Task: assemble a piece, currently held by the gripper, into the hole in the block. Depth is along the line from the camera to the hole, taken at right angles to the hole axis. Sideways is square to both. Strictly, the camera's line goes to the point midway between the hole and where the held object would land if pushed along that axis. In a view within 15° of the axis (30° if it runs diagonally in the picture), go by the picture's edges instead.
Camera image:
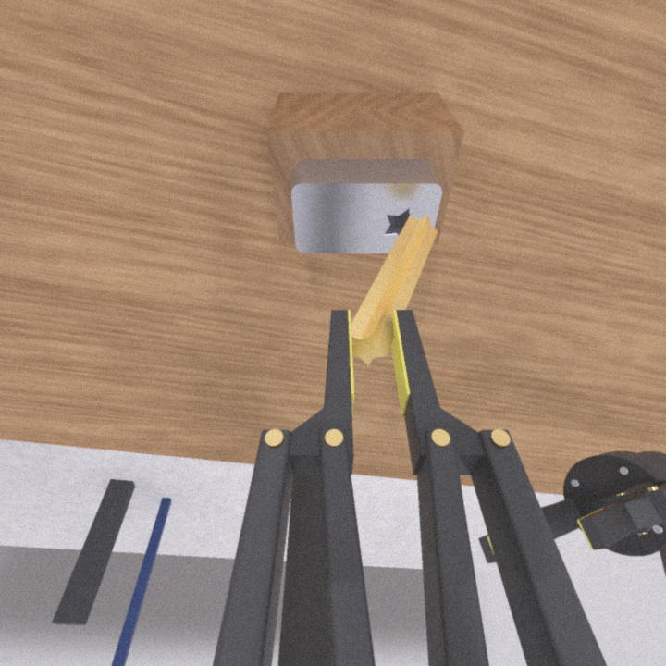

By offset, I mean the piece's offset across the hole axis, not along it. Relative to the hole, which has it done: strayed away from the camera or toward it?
toward
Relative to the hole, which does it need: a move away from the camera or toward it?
away
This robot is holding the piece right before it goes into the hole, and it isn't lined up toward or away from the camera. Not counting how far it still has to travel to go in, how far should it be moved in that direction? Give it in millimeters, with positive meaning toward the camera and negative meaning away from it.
-8 mm
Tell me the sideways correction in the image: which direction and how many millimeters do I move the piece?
Left, 9 mm
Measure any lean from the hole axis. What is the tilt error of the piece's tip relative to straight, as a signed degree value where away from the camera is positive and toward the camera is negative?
+9.8°
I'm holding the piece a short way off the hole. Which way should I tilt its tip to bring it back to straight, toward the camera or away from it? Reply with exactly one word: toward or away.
toward
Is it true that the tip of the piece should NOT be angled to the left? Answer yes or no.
no
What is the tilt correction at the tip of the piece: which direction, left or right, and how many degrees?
Left, 20.1°
